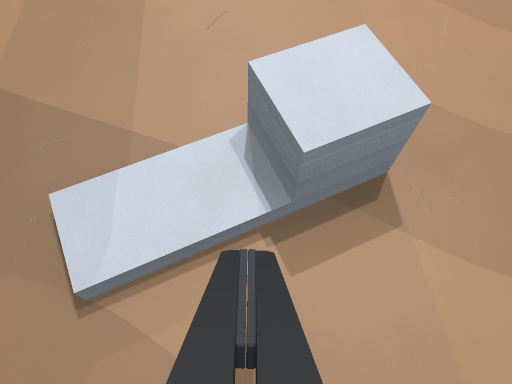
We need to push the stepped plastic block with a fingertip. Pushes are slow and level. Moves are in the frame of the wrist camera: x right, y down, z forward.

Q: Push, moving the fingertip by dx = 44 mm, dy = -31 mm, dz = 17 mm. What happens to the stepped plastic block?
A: It slides along with almost no turn.

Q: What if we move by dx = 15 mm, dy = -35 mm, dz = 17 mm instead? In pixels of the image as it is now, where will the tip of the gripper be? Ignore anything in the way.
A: (298, 133)

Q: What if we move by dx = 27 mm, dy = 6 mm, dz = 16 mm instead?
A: (339, 270)
